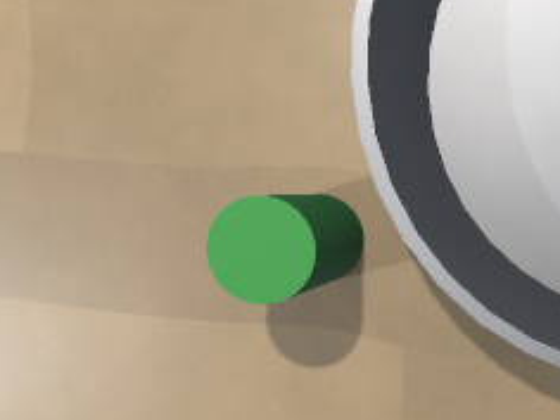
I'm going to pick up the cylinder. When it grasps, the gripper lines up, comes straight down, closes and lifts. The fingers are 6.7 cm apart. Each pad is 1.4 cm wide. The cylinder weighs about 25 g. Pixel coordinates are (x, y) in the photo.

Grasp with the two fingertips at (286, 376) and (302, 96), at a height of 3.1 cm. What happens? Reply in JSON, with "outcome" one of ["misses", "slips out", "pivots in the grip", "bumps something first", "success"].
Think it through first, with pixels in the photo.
Way in: clear.
The fingers overlap it by 3.4 cm from their tips.
Width at the pads: 2.2 cm
Once gripped, the pads press on it head-on.
Weight: about 25 g
Center of mass: (293, 243), 0.0 cm horizontally from the middle of where it's gripped
The pads can hold that.
Answer: {"outcome": "success"}
